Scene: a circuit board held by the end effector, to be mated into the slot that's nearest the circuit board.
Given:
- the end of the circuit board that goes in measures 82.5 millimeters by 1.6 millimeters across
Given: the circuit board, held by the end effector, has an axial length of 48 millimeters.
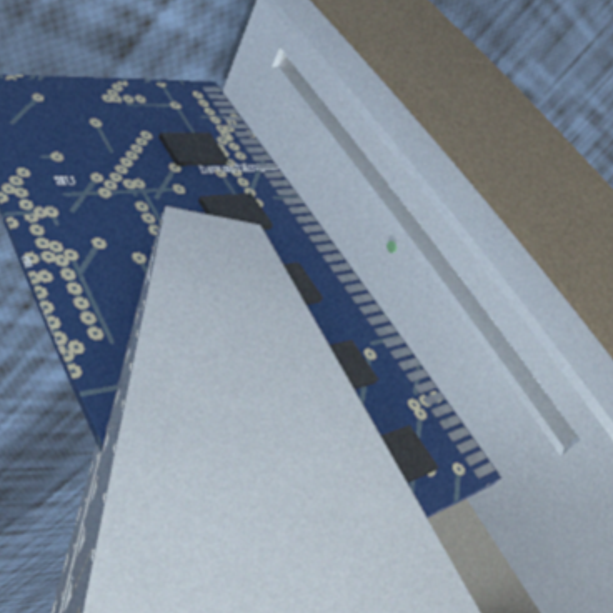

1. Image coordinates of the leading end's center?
[337, 253]

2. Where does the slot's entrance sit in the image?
[406, 225]

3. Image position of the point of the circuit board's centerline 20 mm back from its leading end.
[229, 268]

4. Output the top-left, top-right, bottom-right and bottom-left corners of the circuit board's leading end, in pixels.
[221, 87], [494, 465], [487, 472], [217, 95]

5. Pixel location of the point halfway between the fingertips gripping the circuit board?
[201, 246]

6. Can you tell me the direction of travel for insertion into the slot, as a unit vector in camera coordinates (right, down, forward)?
[0.86, -0.09, 0.50]

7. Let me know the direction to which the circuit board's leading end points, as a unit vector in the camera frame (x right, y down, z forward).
[0.83, -0.01, 0.56]

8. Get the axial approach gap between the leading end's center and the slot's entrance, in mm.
12

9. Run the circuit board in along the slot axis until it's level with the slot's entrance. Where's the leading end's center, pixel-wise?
[396, 240]

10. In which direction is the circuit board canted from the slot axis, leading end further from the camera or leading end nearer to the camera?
Further

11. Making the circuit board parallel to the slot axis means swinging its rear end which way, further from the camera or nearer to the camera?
Further

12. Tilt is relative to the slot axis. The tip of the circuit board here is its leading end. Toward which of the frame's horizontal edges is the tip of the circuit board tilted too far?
Toward the bottom edge

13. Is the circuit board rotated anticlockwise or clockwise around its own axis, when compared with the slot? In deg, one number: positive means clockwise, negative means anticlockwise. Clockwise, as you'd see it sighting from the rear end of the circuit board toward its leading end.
-1

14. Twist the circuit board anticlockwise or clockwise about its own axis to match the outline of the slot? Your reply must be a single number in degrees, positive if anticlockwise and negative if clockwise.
-1

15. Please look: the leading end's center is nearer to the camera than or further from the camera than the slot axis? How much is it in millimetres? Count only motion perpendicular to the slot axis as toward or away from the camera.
3 mm further

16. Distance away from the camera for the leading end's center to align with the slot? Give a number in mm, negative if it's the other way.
-3

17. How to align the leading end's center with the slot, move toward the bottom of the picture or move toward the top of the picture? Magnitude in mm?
2 mm up

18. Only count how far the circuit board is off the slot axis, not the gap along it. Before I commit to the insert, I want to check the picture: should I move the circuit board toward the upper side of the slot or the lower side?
Move it toward the upper side in the picture.
